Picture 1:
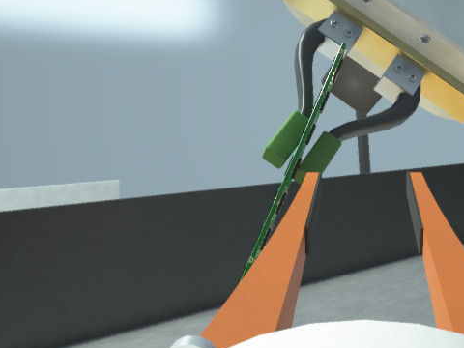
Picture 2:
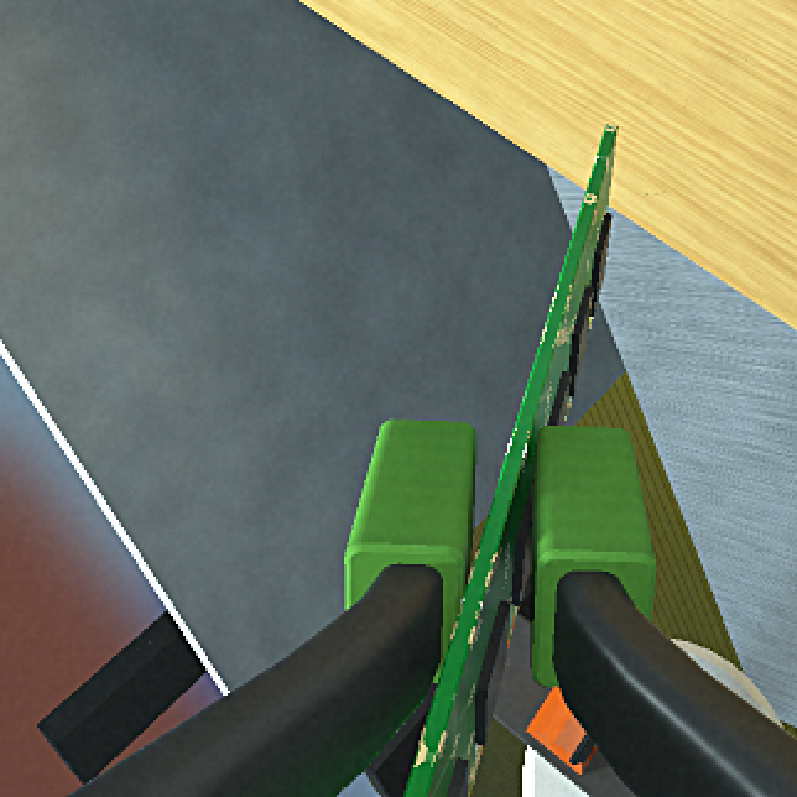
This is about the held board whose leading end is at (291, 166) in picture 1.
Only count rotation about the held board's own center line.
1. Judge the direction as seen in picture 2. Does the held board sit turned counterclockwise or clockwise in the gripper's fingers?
Clockwise
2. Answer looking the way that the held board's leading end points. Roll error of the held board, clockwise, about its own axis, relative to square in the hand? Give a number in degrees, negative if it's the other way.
12
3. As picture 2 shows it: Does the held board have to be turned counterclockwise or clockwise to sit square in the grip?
Counterclockwise
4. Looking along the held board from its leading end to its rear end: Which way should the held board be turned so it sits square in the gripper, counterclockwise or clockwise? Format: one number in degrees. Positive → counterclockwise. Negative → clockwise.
-12
